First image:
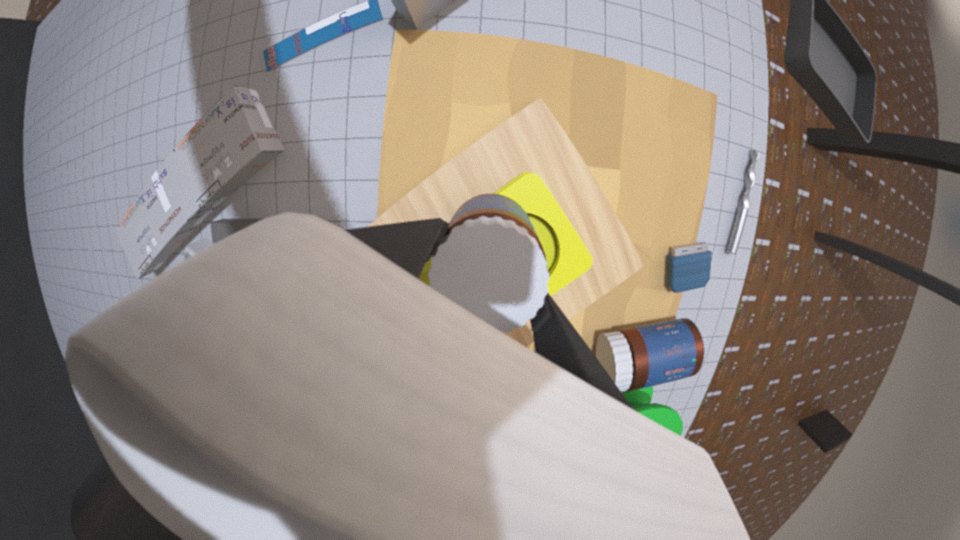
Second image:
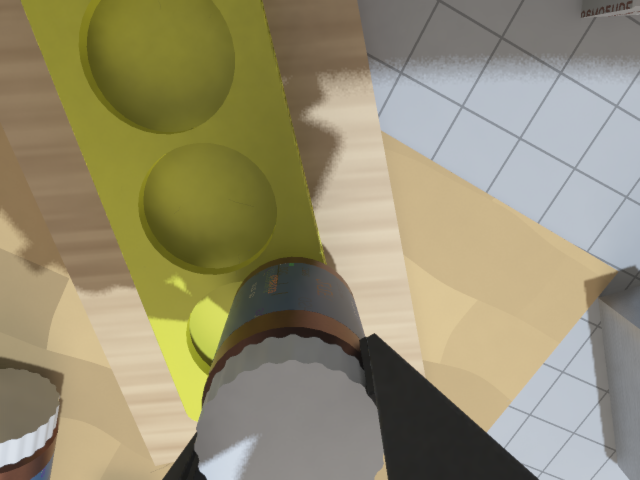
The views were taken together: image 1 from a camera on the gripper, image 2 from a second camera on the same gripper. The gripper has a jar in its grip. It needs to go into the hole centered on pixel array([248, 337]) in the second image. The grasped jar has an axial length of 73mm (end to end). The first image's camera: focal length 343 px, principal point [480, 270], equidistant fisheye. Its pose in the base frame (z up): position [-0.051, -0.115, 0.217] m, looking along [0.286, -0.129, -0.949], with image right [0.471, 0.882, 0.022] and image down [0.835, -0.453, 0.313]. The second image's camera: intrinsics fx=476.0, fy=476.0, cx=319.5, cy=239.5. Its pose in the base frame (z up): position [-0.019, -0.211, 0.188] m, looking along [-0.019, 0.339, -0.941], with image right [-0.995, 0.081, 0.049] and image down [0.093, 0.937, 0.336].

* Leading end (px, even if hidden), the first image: [490, 233]
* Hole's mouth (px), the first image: [520, 252]
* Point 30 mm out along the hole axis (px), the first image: [528, 268]
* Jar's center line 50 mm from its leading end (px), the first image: [489, 262]
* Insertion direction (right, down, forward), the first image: [-0.02, -0.31, 0.95]
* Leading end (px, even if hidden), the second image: [294, 314]
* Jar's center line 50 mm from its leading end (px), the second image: [293, 389]
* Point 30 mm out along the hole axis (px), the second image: [240, 385]
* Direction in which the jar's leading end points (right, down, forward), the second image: [-0.04, -0.27, 0.96]
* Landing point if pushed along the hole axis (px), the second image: [294, 310]
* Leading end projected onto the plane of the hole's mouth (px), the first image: [490, 232]
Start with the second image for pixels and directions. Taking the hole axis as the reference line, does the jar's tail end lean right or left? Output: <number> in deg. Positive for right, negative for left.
-1
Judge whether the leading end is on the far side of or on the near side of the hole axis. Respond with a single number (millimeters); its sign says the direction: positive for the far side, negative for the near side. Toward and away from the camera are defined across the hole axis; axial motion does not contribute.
-13
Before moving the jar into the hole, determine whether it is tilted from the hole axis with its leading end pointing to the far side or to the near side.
Far side
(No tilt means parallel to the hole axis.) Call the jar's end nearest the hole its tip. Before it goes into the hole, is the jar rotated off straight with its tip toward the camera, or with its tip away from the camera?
It's rotated with its tip away from the camera.
